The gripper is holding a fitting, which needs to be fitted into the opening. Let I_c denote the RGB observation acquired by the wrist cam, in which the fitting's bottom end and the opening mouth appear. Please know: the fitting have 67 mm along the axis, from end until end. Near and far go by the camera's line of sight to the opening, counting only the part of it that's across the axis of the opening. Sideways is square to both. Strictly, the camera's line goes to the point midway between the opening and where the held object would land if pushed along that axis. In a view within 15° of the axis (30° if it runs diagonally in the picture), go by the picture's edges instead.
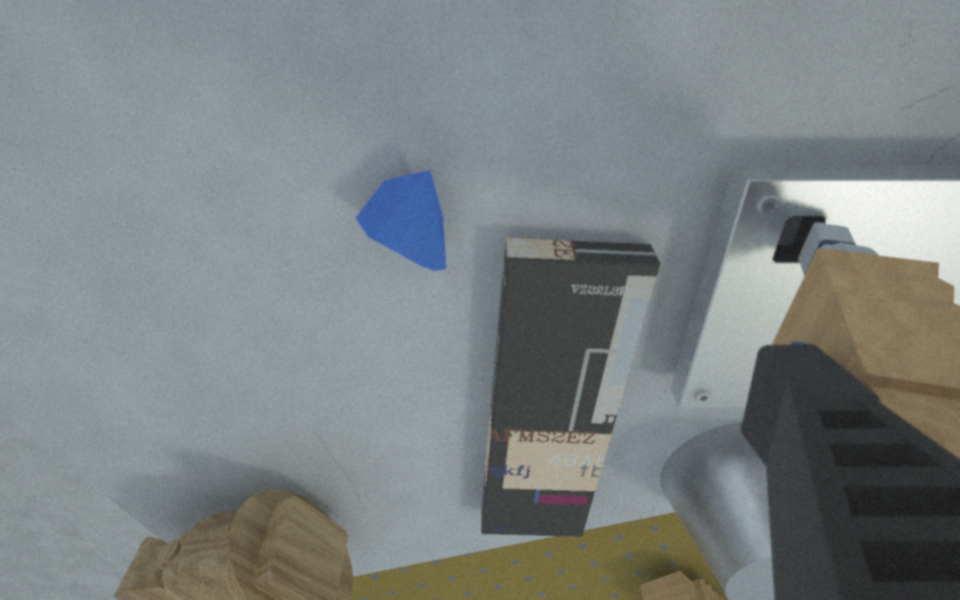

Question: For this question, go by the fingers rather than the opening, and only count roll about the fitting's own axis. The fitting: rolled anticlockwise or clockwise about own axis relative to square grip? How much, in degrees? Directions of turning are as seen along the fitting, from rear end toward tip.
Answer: 0.6 deg anticlockwise
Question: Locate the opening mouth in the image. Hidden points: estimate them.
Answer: (798, 240)
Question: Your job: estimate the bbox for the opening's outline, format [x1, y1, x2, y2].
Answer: [772, 217, 826, 262]
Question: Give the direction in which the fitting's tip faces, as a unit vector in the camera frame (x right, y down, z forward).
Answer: [0.24, -0.63, 0.74]
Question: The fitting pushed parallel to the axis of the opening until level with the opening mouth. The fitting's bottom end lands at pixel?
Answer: (817, 235)
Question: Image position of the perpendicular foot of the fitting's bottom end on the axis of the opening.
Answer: (802, 244)
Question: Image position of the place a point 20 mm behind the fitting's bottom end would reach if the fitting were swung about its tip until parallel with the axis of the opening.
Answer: (873, 290)
